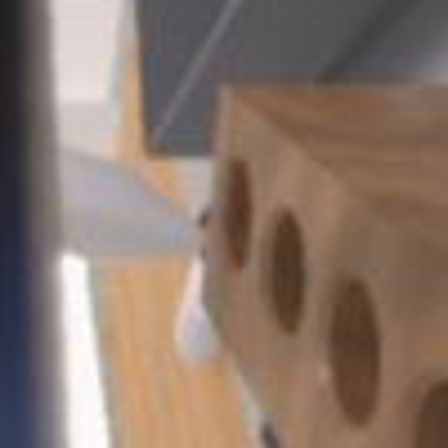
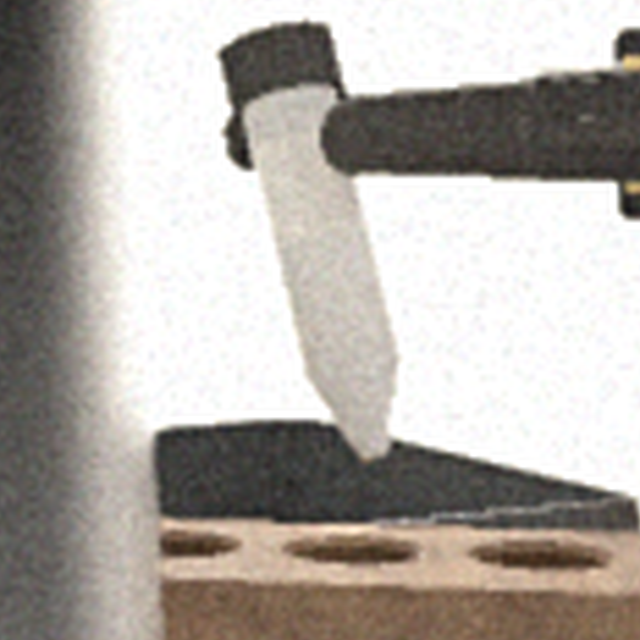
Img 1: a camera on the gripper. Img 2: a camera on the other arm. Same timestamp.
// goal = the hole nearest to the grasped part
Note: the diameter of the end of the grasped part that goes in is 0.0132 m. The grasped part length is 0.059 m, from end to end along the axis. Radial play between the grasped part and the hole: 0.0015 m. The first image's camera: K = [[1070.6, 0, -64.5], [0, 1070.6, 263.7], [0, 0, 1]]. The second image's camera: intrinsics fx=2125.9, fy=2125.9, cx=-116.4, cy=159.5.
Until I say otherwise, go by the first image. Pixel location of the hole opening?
[281, 274]

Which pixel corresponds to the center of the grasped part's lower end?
[201, 244]

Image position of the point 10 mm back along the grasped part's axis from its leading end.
[124, 219]

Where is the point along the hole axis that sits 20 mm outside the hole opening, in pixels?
[125, 274]

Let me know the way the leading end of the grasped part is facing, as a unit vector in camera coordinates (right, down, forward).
[0.94, 0.32, -0.12]

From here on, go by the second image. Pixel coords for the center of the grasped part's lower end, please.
[374, 457]

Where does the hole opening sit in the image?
[353, 549]

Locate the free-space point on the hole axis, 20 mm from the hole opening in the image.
[350, 395]

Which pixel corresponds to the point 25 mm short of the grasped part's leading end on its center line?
[330, 274]

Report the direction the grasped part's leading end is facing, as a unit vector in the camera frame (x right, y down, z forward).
[0.17, 0.94, -0.29]

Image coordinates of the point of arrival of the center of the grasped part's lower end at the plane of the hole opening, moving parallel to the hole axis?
[375, 542]

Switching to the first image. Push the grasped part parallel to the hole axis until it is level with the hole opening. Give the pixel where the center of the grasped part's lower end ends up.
[292, 244]

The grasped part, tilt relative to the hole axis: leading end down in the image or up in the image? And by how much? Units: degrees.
18° down

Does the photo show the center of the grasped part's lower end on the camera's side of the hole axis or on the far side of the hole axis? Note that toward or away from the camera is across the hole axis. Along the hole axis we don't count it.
camera's side

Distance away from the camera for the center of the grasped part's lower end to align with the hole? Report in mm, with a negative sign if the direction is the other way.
4

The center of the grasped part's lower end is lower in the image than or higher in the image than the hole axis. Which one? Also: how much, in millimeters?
4 mm higher

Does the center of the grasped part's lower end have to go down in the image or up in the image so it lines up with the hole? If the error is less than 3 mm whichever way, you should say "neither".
down

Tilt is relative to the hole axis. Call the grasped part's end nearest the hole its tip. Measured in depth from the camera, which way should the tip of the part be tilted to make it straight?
Away from the camera

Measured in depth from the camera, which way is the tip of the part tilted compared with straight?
Toward the camera
